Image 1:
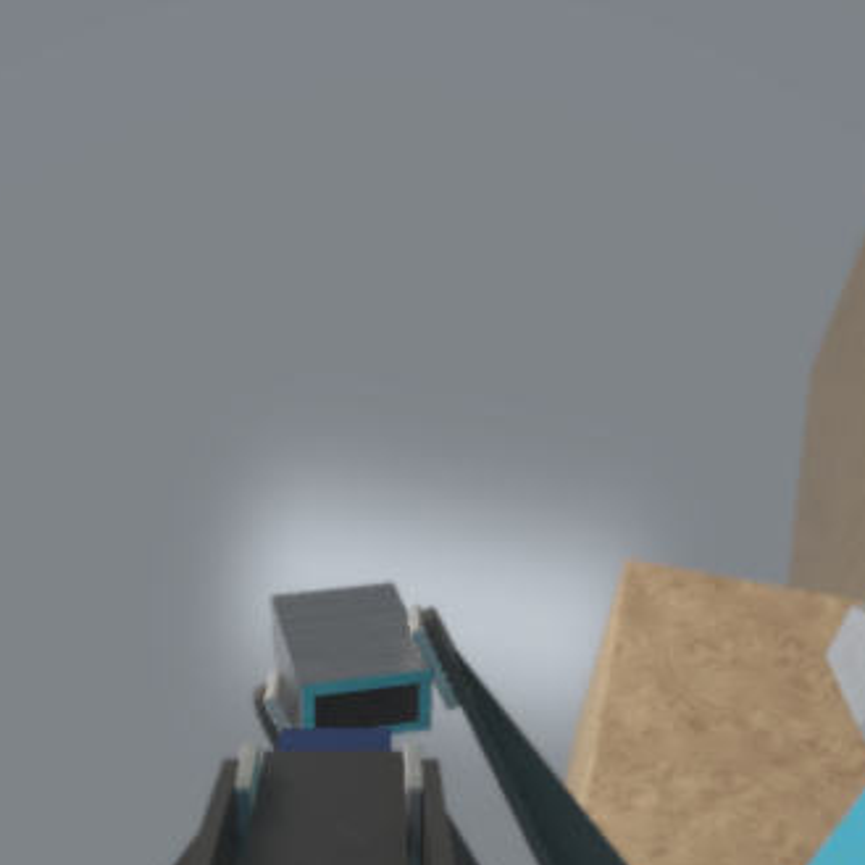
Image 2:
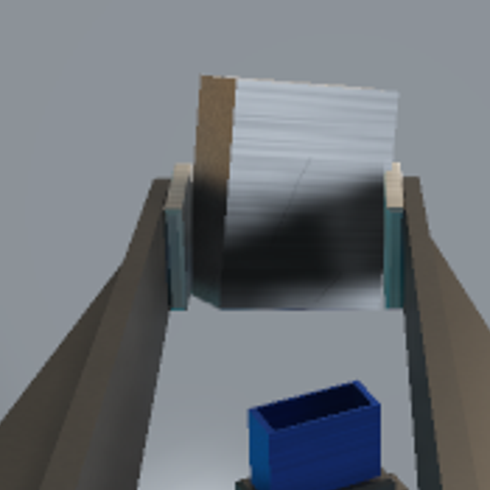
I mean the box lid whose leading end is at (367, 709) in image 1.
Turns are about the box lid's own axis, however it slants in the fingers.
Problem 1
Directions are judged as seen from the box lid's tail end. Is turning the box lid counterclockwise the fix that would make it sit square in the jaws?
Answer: No
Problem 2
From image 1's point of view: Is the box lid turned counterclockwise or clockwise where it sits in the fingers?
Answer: Clockwise
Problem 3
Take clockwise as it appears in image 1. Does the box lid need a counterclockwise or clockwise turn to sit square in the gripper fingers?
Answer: Counterclockwise
